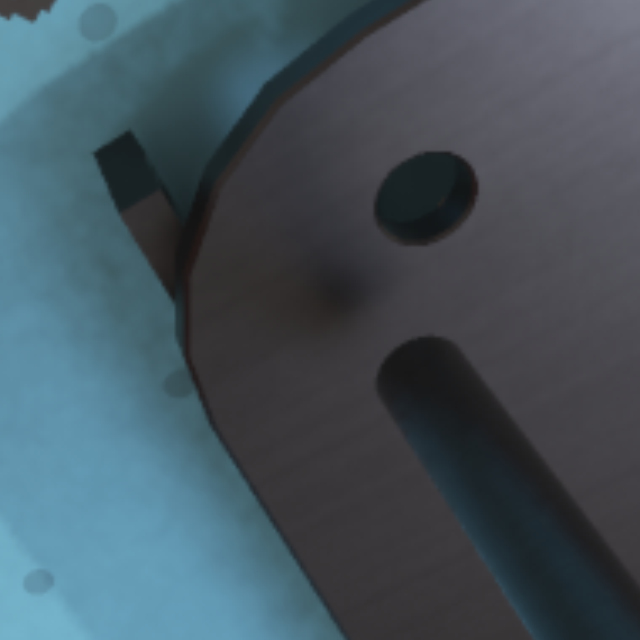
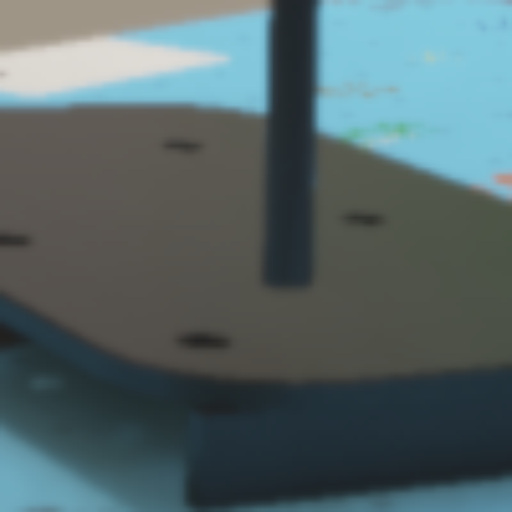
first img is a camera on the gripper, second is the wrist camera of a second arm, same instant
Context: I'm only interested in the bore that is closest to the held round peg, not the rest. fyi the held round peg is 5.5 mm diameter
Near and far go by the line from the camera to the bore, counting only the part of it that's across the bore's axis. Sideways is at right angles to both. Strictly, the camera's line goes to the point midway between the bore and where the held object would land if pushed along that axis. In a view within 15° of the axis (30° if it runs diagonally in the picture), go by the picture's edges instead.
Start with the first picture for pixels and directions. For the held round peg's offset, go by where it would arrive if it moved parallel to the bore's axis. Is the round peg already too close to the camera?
No
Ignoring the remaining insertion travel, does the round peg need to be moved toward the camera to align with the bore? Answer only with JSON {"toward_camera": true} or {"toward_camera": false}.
{"toward_camera": true}
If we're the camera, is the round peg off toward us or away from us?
away from us
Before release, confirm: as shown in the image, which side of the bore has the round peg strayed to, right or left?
Left
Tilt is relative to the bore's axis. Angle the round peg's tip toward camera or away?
toward
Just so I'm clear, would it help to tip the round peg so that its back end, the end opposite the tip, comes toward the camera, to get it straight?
No
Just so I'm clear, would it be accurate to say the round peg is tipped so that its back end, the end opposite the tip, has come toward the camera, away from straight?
Yes
